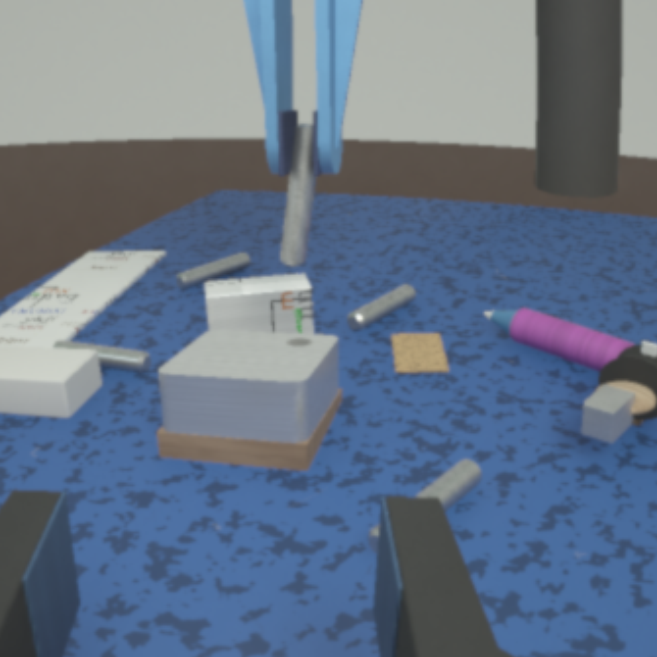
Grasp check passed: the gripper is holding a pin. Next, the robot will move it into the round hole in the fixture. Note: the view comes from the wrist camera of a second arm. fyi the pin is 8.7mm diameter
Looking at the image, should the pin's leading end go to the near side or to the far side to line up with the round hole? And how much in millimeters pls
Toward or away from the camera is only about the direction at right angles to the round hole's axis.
Unclear from this view: somewhere between 3.0 mm to the near side and 8.0 mm to the far side. A closer look or another angle would help.

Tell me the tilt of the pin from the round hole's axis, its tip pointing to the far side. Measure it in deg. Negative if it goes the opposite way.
-4

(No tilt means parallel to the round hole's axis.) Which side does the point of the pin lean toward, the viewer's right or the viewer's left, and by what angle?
The viewer's left, 8°

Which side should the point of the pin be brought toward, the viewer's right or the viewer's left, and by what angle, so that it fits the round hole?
The viewer's right, 8°
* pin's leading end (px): (292, 264)
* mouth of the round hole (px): (299, 342)
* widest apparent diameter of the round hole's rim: 26 px
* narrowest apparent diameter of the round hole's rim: 8 px
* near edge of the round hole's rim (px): (299, 346)
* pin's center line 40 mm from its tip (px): (306, 145)
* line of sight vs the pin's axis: 83°
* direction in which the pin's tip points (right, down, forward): [-0.12, 0.95, 0.28]
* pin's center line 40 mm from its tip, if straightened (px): (289, 144)
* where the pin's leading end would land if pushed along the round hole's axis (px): (294, 342)
